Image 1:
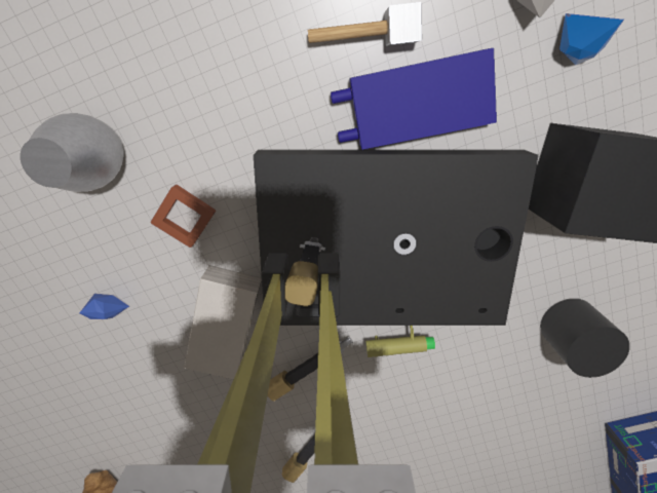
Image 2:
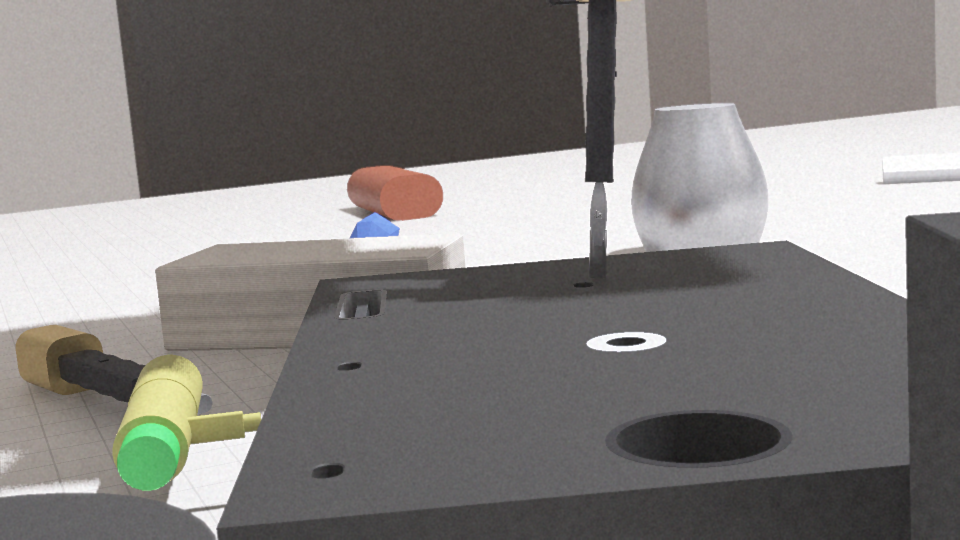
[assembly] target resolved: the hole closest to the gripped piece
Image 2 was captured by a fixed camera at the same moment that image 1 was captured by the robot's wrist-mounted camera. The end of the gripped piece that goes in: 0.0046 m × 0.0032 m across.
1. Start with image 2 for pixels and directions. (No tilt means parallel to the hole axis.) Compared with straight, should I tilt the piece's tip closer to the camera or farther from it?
Farther from the camera.
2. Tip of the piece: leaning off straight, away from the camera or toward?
Toward
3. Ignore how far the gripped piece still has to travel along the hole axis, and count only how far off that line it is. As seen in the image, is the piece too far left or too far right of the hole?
Too far right
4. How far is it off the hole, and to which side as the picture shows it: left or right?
3 mm to the right
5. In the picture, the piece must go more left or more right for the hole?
More left
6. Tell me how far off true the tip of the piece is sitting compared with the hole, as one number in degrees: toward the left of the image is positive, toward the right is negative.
5°
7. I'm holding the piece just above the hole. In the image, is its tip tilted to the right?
No
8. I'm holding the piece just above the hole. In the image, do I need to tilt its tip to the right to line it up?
Yes
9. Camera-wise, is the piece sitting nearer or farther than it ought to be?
farther
